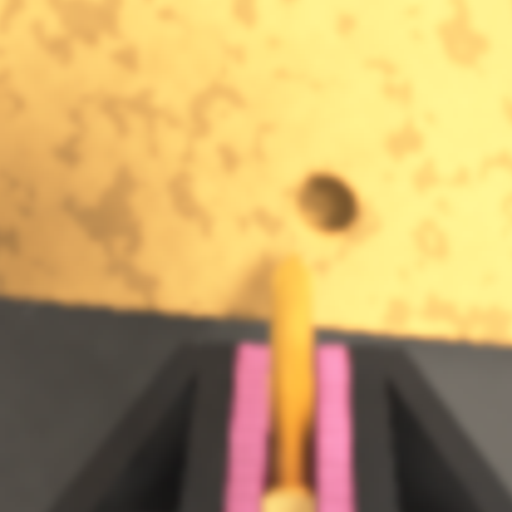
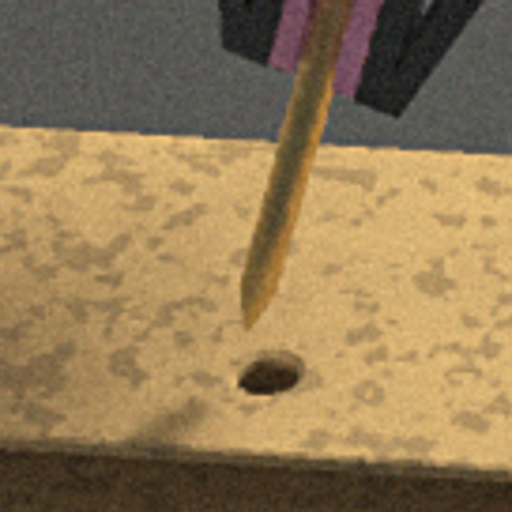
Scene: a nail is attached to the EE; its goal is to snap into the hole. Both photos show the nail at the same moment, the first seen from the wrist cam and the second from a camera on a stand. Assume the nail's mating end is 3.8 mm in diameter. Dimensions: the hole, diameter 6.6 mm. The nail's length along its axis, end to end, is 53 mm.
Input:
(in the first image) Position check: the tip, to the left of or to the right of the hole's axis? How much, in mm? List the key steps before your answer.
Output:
Tip at (293, 255), hole at (323, 207)
Gap along the axis ≈ 7.1 mm
Pushed straight in, it lands at (316, 230)
Its miss has a component of 6.7 px to the left
Scale that way ≈ 9.29 px/mm
Offset = 6.7 / 9.29 = 0.7 mm
So: Left, 0.7 mm
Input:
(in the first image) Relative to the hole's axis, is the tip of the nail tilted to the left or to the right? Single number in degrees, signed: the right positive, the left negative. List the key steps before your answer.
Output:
Tip at (293, 255)
30 mm back along its center line: (291, 396)
If it were straight, that would be at (175, 384)
The difference has a component of 110.4 px to the right
At about 11.18 px/mm, that's 110.4 / 11.18 = 9.9 mm
Its rear end leans asin(9.9 / 30) = 19° that way, so its tip points to the left
So: -19
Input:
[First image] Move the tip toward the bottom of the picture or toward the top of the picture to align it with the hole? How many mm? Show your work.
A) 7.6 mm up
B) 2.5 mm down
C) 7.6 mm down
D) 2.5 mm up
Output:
Tip at (293, 255), hole at (323, 207)
Gap along the axis ≈ 7.1 mm
Pushed straight in, it lands at (316, 230)
Its miss has a component of 23.3 px toward the bottom of the picture
Scale that way ≈ 9.16 px/mm
Offset = 23.3 / 9.16 = 2.5 mm
So: D
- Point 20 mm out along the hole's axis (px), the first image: (254, 281)
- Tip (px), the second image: (246, 329)
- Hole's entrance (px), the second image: (267, 371)
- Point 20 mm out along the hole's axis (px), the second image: (245, 210)
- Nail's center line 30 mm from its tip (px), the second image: (310, 100)
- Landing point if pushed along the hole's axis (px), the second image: (254, 385)
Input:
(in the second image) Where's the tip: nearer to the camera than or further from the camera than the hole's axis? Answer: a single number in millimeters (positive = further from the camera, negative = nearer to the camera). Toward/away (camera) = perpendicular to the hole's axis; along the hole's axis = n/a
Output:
-2.1
